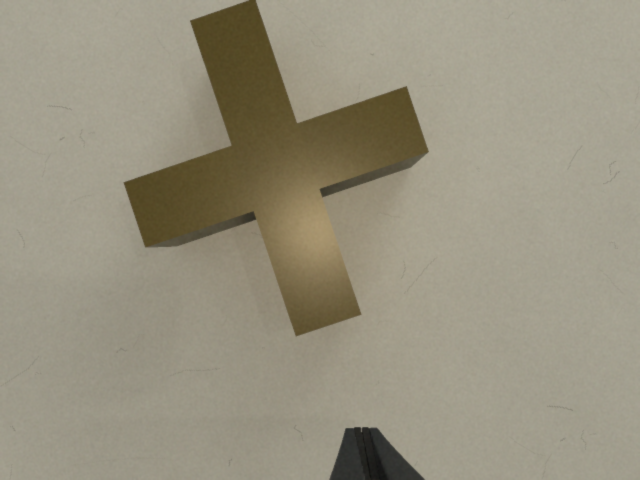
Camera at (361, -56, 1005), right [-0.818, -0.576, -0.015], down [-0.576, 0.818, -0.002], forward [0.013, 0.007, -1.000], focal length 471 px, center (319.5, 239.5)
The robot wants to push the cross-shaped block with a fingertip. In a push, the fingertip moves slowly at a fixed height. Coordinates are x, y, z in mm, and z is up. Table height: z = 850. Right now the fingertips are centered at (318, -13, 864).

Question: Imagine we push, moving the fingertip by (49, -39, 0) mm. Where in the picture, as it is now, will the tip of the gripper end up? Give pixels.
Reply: (302, 239)

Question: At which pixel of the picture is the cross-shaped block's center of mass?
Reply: (280, 174)

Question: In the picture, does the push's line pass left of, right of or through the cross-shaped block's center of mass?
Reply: Through it

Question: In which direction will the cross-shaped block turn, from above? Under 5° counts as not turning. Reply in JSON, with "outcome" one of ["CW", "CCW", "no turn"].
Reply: {"outcome": "no turn"}

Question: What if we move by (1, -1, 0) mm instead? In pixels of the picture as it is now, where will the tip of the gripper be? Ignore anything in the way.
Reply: (361, 439)
